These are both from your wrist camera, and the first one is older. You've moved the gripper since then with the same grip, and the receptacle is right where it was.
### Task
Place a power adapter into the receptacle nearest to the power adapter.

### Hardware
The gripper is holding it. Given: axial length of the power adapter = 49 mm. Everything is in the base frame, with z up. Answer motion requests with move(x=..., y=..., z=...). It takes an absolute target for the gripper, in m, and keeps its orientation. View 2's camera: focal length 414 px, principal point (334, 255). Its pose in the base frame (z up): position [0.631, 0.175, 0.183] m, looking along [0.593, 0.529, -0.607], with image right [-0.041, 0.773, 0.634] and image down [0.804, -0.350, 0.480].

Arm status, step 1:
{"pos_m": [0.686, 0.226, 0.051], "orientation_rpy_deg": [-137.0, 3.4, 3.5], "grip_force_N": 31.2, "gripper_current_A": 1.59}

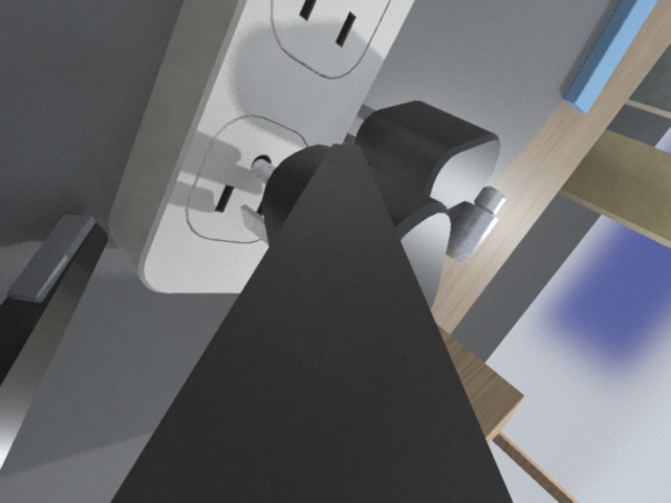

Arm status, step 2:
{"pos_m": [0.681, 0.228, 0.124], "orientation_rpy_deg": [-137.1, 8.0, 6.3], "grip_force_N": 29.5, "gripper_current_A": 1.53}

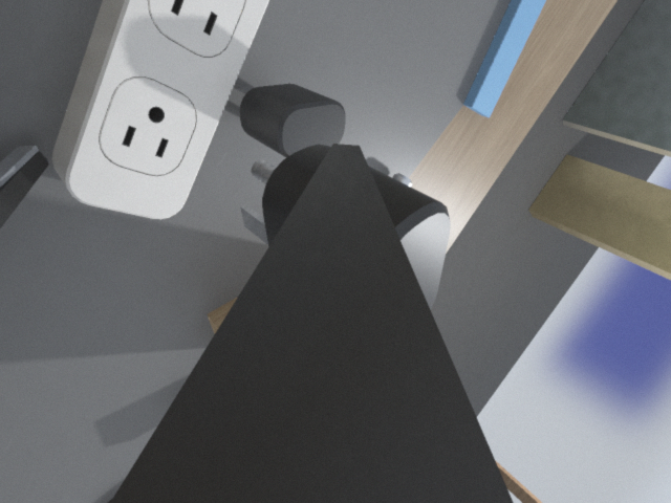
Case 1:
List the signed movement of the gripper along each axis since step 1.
[-0.005, 0.002, 0.073]
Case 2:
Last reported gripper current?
1.53 A
